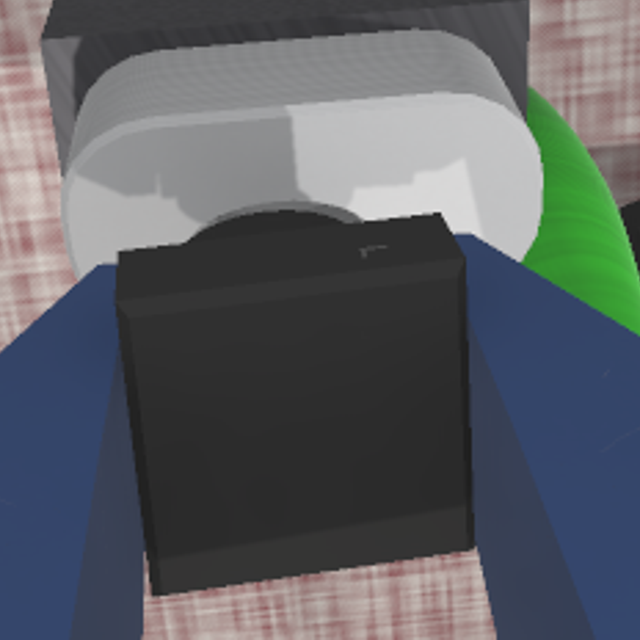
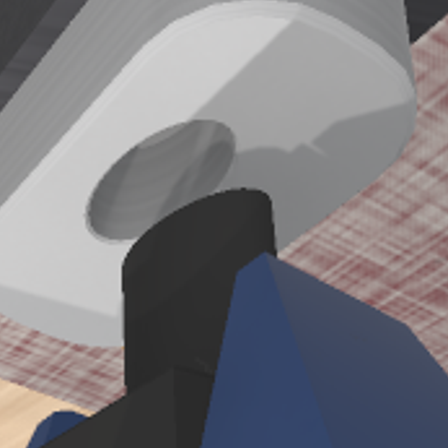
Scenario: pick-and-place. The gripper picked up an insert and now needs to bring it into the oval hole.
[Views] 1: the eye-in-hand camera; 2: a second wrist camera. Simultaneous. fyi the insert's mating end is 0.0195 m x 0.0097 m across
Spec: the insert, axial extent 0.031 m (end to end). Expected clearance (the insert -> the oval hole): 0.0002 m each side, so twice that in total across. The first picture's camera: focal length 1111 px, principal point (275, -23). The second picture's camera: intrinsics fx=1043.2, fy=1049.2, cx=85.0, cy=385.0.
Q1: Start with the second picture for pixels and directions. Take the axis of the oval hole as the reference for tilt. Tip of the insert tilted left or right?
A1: Left
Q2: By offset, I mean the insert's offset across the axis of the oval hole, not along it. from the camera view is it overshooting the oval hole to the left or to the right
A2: to the right
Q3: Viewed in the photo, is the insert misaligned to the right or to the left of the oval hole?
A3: Right
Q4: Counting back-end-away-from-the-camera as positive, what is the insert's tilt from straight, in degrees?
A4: 7.2 degrees
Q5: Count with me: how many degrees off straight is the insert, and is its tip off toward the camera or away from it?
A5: 7.2 degrees, toward the camera.
